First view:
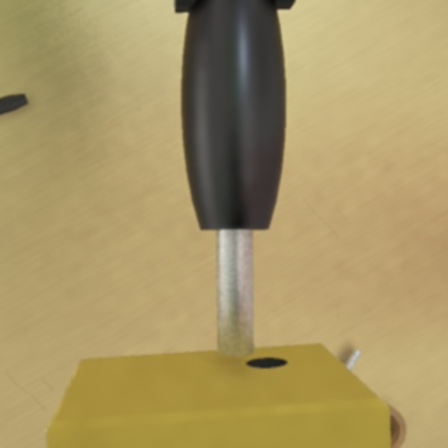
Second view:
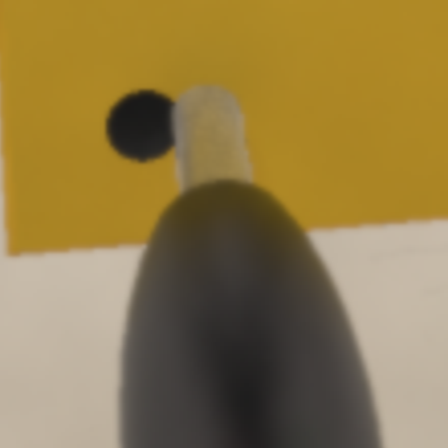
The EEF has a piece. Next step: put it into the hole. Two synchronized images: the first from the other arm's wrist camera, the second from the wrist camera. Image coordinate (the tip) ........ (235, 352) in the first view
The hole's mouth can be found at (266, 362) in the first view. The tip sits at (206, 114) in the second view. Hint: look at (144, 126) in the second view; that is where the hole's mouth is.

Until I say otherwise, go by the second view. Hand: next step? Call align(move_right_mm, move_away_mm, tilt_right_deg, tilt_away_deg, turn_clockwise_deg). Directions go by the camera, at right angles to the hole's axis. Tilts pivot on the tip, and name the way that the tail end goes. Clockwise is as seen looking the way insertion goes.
align(-3.7, 0.6, 3, -3, 0)

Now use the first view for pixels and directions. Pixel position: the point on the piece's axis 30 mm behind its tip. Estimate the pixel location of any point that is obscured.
(233, 74)

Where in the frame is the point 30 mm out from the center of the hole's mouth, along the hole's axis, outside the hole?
(254, 86)

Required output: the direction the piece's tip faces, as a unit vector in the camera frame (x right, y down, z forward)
[0.01, 1.00, -0.03]

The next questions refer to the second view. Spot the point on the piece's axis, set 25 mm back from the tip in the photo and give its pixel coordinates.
(243, 393)

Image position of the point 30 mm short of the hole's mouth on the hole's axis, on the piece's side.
(200, 435)

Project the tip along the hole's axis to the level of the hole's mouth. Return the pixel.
(203, 101)

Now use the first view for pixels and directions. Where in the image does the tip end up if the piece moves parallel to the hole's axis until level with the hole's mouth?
(236, 367)
